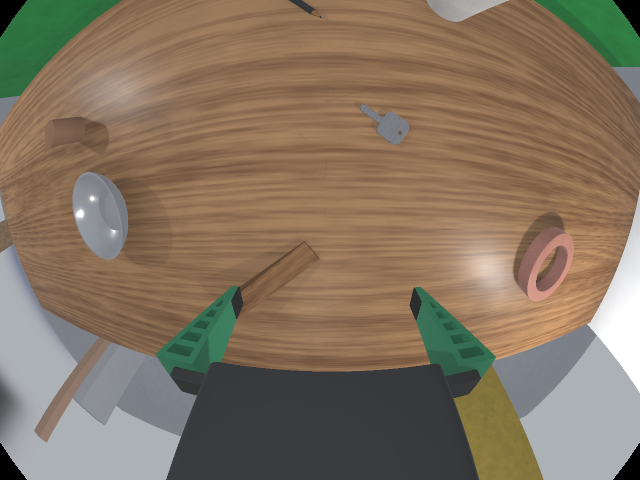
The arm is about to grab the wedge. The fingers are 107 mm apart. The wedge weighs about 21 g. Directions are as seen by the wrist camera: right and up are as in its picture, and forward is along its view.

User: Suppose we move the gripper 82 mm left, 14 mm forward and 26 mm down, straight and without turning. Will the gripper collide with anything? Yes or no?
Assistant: No

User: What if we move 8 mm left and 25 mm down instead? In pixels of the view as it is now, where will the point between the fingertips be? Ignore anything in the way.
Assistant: (313, 336)

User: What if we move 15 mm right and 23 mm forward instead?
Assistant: (346, 290)
